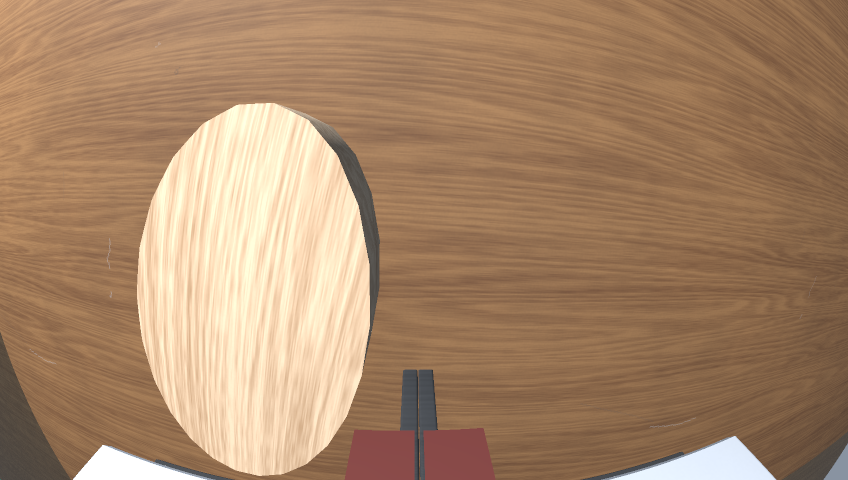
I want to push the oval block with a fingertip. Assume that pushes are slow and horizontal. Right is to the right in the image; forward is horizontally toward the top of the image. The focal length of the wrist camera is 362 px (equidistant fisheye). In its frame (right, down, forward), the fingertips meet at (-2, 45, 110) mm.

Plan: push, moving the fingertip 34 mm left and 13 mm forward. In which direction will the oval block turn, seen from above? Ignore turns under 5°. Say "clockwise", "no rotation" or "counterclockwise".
no rotation
